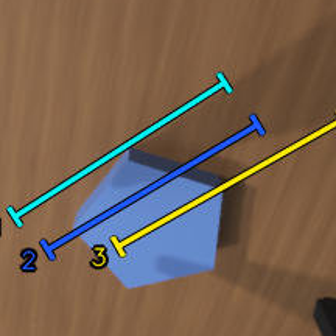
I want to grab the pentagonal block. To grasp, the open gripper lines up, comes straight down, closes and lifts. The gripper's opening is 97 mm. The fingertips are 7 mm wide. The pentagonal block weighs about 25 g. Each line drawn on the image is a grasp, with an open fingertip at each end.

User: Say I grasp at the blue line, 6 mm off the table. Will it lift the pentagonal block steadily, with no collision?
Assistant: Yes
